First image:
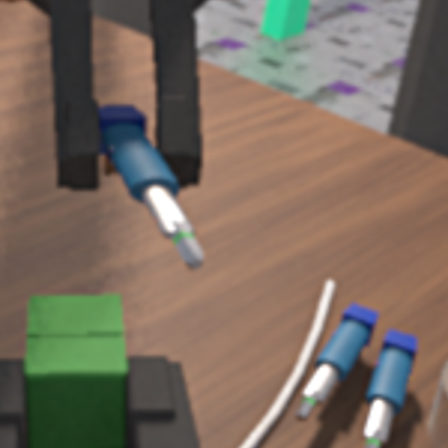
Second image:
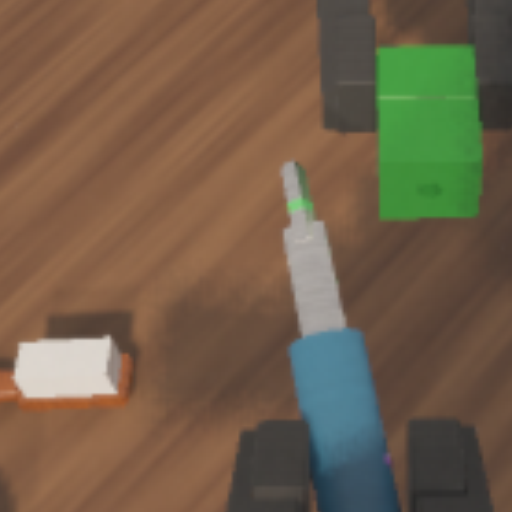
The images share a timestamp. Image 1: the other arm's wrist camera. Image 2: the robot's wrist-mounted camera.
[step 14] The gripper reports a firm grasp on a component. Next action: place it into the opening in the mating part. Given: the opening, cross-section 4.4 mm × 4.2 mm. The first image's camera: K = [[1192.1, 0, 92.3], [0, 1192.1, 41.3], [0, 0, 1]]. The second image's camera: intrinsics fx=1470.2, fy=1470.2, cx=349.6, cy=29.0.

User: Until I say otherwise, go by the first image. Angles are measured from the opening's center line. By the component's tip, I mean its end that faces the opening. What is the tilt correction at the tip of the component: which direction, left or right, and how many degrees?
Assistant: Left, 10.0°

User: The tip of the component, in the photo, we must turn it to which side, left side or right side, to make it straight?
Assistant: left

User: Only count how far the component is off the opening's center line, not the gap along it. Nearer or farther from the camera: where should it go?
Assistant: farther

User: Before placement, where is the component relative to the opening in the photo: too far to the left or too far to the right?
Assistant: It's too far to the right.
